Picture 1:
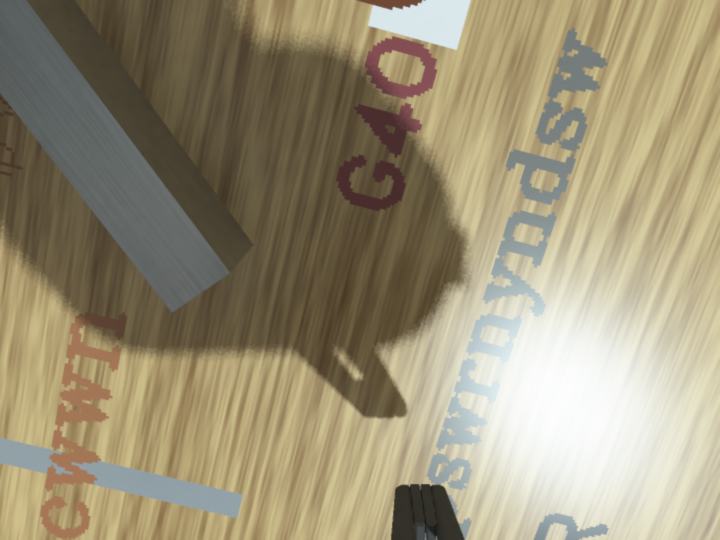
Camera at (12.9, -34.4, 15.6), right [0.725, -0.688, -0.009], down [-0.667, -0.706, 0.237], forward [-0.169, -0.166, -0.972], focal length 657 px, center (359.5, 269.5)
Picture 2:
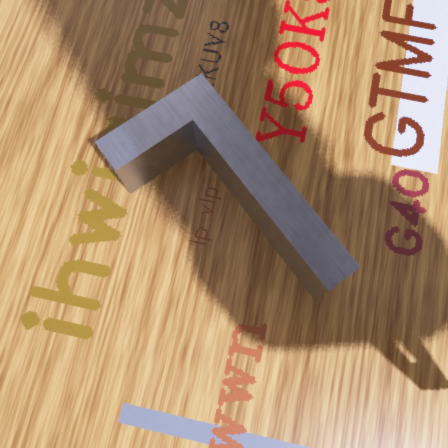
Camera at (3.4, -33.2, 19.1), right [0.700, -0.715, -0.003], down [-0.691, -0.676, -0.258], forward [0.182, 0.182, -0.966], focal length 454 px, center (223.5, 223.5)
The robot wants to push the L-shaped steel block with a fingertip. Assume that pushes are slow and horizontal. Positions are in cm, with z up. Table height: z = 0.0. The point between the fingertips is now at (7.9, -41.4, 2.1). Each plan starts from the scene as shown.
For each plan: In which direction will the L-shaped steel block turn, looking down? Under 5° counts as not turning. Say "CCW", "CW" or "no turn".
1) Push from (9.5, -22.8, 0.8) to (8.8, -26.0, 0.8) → no turn
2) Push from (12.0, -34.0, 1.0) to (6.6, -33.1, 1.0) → CW
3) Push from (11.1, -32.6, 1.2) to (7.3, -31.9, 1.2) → CW
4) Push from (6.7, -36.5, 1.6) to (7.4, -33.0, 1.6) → no turn
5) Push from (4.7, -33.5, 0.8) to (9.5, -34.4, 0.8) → CCW
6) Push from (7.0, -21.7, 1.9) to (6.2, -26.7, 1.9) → CCW
